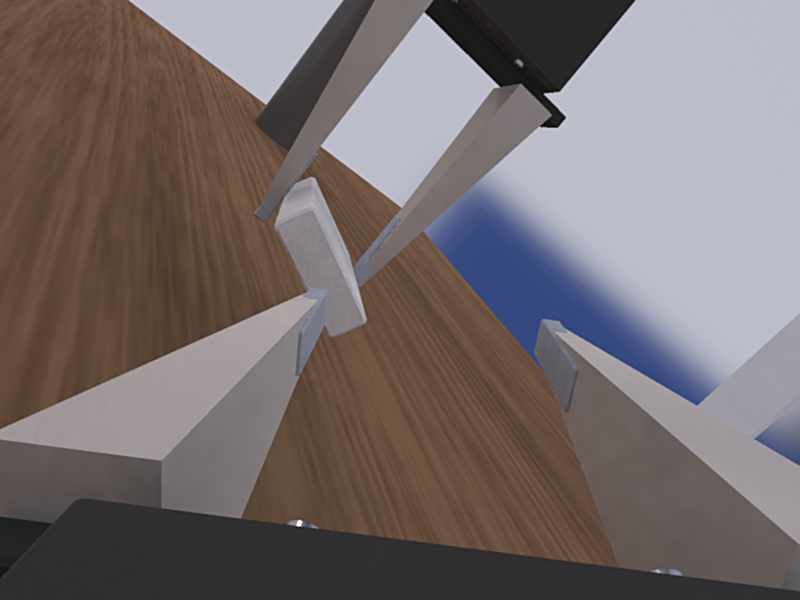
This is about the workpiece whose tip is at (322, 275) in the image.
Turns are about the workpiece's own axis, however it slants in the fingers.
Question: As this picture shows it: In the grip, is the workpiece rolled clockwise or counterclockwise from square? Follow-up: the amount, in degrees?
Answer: 28° clockwise
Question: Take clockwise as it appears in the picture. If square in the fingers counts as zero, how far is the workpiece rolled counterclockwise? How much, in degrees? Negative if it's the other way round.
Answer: -28
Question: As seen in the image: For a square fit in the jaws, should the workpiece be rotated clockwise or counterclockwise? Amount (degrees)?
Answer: 28° counterclockwise
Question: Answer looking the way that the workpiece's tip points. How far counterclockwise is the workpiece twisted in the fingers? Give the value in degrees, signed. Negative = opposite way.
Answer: 28
